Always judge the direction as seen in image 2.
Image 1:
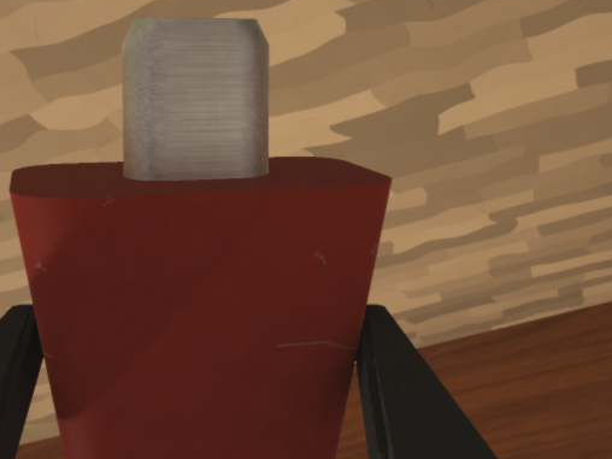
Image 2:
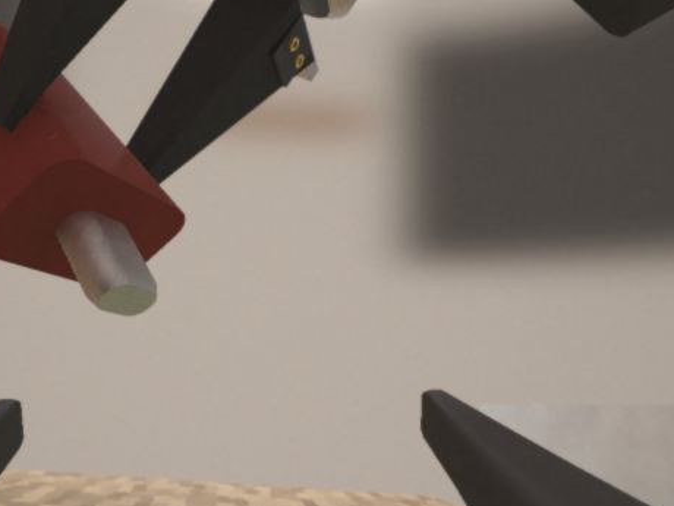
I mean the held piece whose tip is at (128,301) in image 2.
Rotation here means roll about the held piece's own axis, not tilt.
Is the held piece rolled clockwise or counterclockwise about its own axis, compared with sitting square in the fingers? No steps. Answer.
Counterclockwise
